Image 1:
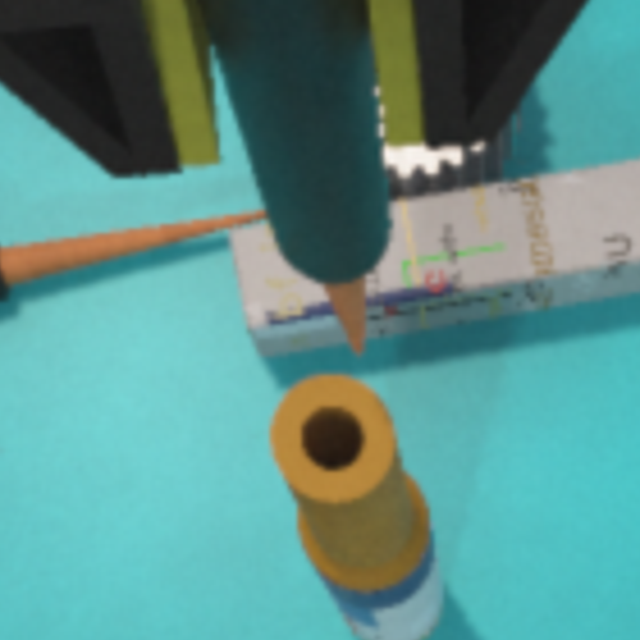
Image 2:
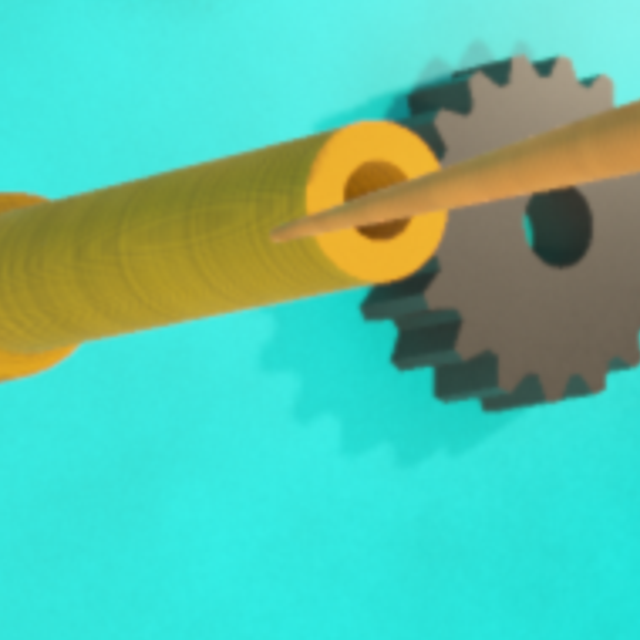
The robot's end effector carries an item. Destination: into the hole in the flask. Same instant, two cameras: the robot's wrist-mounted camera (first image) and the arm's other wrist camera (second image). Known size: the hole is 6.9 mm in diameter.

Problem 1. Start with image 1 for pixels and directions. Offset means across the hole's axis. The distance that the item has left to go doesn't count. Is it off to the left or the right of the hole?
right
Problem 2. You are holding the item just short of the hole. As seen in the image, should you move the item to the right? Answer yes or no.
No
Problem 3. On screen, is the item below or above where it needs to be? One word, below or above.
above
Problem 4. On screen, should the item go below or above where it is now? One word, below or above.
below
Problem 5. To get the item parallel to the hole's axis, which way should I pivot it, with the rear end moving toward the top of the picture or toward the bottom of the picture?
Up
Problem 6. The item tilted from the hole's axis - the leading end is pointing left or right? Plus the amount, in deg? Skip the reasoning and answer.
1 degree left
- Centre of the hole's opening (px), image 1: [332, 438]
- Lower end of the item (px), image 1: [358, 348]
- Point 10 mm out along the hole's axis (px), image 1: [324, 416]
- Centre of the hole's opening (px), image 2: [379, 200]
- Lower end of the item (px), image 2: [276, 234]
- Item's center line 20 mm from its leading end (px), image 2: [465, 183]
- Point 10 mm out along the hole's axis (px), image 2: [466, 180]
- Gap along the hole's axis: 0 mm
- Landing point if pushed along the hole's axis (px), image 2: [274, 235]
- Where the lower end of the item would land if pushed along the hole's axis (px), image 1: [358, 348]
